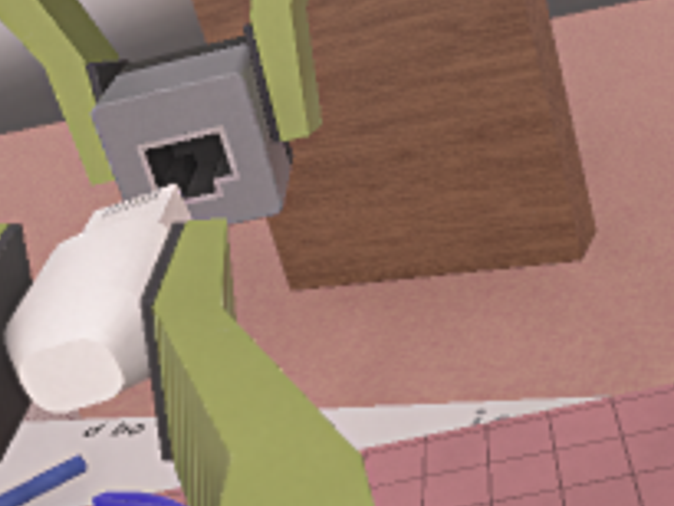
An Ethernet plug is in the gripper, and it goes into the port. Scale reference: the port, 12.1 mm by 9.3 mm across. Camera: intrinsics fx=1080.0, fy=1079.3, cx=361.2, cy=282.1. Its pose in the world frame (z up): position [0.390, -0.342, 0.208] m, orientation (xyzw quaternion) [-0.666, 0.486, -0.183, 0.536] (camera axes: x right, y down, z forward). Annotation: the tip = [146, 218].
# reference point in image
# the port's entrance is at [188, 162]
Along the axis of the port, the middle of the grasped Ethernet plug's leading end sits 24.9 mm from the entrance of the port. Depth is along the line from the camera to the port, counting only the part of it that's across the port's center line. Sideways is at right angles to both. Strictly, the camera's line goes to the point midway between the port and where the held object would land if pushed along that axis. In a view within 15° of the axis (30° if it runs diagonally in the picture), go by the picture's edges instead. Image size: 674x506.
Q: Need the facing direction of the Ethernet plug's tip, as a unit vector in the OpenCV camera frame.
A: [0.02, -0.46, 0.89]
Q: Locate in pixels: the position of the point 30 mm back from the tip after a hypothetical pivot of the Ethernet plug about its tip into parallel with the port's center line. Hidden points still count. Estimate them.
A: [91, 333]
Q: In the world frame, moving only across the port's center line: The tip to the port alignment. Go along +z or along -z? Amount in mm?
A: -z, 2.1 mm
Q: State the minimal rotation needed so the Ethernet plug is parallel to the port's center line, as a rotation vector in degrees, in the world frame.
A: [0, 0, 0]
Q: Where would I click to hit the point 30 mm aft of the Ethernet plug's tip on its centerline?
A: [91, 333]
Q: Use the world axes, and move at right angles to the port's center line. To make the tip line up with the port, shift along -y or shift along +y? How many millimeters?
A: -y, 0.7 mm
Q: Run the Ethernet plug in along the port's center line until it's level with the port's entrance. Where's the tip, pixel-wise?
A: [178, 151]
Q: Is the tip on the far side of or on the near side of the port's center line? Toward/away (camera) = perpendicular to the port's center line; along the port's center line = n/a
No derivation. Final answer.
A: Near side
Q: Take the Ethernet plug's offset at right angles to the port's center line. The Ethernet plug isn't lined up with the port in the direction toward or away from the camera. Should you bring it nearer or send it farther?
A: Farther
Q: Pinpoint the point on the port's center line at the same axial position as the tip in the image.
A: [158, 230]
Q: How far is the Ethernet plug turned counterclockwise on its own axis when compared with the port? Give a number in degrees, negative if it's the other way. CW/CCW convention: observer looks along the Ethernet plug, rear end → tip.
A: 6
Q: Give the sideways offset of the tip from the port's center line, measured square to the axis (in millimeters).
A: 2.3 mm
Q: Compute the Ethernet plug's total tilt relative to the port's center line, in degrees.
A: 0°
